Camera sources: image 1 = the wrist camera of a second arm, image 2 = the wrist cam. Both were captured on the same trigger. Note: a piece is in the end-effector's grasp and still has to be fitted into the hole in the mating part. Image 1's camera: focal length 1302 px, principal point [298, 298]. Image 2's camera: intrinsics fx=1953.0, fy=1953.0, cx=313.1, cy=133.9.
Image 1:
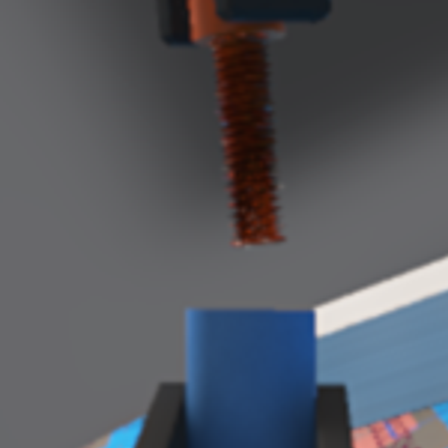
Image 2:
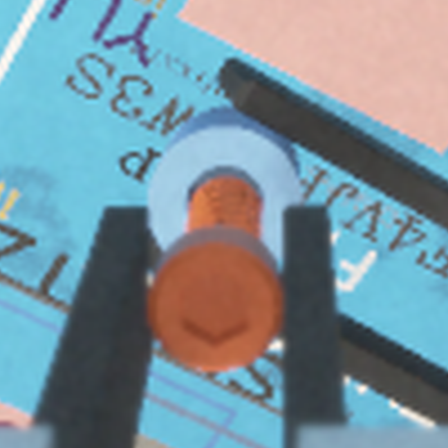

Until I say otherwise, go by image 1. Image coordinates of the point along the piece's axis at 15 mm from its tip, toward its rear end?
[248, 134]
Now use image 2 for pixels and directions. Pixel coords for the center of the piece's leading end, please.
[226, 210]
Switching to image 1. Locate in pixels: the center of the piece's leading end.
[258, 244]
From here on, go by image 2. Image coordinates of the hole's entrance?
[225, 204]
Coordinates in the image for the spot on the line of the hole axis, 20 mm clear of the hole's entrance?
[219, 233]
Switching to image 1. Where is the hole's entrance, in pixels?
[252, 310]
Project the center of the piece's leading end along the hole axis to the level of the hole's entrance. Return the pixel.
[257, 310]
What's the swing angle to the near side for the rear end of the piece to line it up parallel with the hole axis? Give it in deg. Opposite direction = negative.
-3
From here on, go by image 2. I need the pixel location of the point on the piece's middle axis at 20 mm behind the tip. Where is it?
[220, 263]
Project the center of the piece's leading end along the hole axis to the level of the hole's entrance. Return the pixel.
[228, 198]
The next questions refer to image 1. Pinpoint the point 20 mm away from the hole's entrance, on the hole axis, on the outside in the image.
[253, 163]
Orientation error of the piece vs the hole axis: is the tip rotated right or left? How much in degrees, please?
6° right
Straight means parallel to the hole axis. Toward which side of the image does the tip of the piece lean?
Right
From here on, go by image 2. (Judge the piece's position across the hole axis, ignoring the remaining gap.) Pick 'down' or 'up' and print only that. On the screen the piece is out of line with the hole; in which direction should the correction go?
down
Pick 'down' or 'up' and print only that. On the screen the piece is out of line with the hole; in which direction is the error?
up
